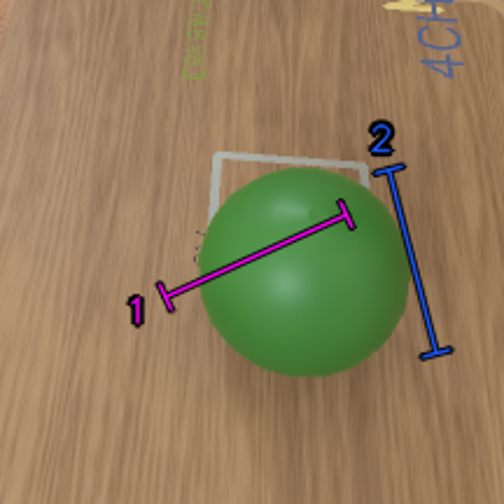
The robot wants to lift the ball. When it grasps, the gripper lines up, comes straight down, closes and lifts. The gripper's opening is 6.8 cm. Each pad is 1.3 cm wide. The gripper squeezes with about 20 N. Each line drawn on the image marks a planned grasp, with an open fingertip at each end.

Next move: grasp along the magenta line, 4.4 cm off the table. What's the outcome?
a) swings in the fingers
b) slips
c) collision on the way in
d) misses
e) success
c
